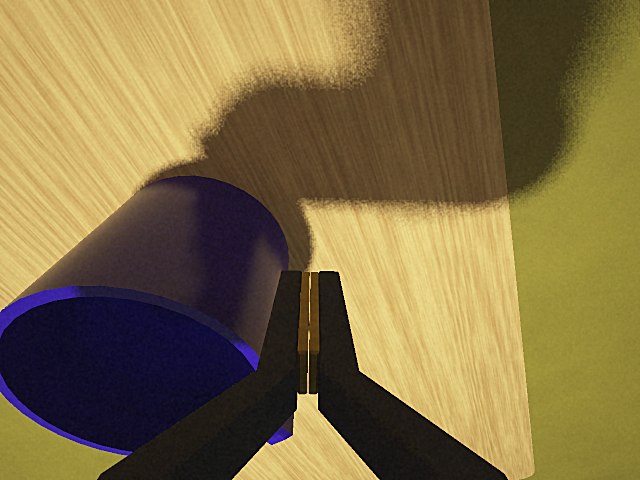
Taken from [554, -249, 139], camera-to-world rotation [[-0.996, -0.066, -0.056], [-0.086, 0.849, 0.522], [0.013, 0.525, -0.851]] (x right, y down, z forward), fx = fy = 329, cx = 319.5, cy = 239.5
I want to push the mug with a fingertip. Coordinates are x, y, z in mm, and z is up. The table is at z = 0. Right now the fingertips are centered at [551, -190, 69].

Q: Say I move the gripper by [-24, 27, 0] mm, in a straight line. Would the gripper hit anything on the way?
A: No

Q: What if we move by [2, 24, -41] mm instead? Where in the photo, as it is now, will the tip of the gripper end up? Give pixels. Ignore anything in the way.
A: [302, 269]

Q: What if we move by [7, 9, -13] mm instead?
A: [288, 284]

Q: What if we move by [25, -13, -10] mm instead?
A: [221, 223]

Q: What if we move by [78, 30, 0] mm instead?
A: [48, 350]

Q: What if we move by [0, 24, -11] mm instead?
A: [305, 323]

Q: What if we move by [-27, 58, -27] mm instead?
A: [363, 355]

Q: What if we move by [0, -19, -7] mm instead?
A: [315, 216]
